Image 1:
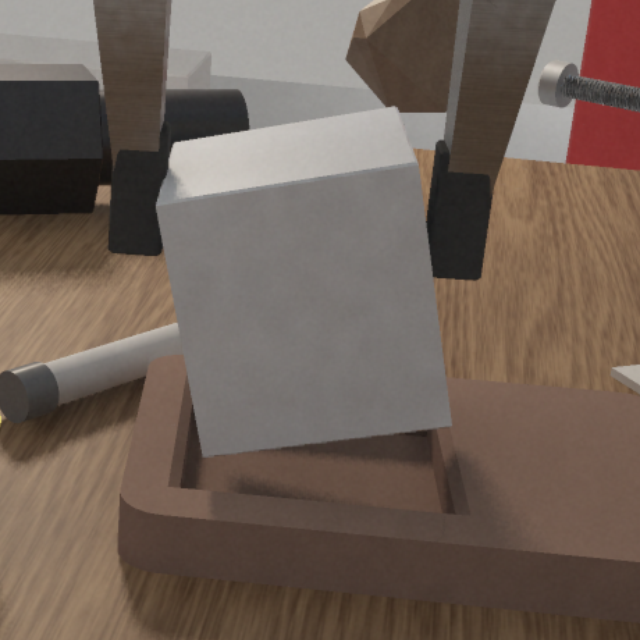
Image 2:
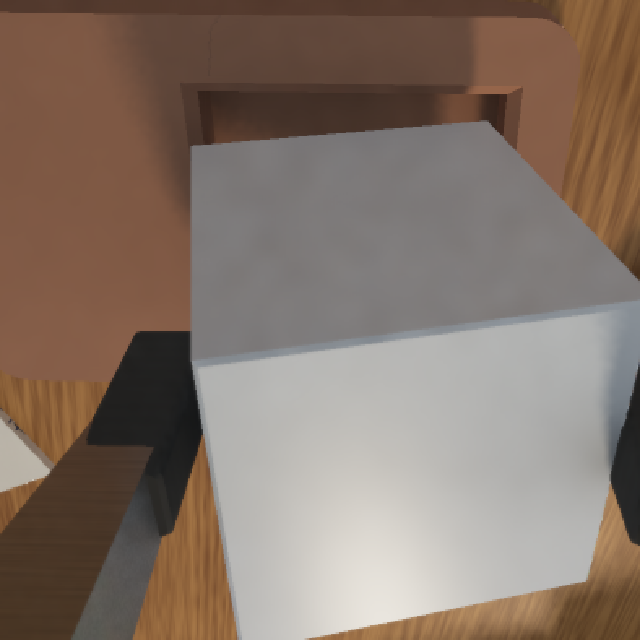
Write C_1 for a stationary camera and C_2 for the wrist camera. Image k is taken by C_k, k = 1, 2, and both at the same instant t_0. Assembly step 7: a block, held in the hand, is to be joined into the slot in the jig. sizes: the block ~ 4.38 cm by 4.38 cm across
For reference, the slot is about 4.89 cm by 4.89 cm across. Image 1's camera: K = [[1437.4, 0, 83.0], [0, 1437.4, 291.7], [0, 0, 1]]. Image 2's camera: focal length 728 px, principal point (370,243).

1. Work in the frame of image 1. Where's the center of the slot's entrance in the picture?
(315,435)
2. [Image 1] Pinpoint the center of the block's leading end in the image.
(322,394)
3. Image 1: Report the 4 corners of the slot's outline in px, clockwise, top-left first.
(195,374), (432,395), (458,509), (179,482)
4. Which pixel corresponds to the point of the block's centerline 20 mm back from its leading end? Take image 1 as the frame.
(306,296)
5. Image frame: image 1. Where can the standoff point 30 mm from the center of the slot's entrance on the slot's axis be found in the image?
(330,290)
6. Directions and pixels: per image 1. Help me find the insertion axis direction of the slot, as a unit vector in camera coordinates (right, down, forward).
[-0.04, 0.94, 0.35]
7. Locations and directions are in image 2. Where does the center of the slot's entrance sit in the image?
(352,233)
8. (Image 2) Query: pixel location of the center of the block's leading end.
(346,258)
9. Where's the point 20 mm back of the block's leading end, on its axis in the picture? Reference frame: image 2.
(372,333)
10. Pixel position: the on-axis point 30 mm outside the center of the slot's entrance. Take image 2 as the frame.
(341,341)
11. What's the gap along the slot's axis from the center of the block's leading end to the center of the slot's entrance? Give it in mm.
9 mm
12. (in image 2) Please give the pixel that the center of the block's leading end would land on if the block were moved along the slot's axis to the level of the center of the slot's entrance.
(349,231)
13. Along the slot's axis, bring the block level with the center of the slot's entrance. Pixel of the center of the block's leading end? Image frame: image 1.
(317,436)
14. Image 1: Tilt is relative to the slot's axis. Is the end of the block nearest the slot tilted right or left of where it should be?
right
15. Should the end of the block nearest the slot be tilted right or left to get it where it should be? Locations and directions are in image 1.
left
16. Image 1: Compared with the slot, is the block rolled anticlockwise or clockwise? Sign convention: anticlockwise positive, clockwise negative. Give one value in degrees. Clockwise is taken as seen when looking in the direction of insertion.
+0.5
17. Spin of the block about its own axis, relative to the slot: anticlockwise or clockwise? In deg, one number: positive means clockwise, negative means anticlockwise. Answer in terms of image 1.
-0.5
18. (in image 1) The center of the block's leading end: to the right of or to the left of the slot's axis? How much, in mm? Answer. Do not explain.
1 mm right
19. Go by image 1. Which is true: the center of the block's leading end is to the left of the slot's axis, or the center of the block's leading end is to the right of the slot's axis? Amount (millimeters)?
1 mm right
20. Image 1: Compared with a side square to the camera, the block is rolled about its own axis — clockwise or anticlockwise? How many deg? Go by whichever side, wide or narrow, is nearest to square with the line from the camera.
1.8 degrees clockwise
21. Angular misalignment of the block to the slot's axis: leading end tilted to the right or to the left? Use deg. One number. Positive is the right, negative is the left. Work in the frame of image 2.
-13.5
